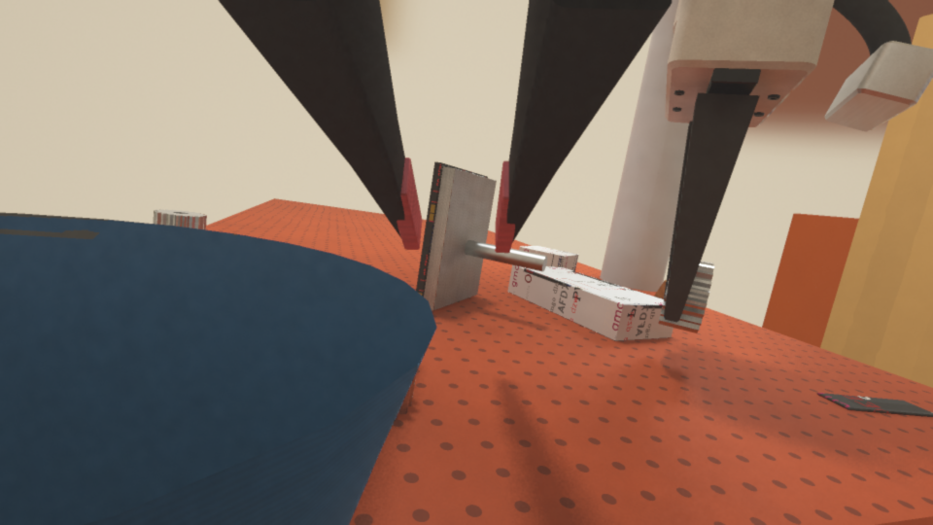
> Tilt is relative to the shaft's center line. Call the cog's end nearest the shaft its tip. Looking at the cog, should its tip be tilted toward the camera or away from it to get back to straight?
toward

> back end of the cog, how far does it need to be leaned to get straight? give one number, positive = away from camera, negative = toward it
+2°

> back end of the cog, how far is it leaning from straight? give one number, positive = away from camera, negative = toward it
-2°
